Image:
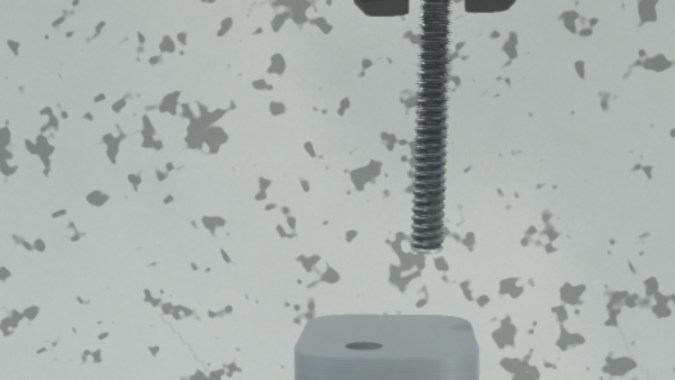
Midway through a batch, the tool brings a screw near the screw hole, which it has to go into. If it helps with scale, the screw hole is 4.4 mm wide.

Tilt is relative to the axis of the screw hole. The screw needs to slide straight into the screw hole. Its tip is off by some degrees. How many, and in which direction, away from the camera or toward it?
7 degrees, away from the camera.

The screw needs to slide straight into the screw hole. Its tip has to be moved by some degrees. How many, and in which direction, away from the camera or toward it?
7 degrees, toward the camera.

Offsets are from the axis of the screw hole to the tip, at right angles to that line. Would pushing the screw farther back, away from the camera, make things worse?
Yes

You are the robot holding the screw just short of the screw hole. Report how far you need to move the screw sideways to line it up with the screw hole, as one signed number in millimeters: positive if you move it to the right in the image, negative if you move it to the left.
-7.1 mm

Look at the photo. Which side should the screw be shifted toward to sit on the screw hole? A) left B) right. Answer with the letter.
A
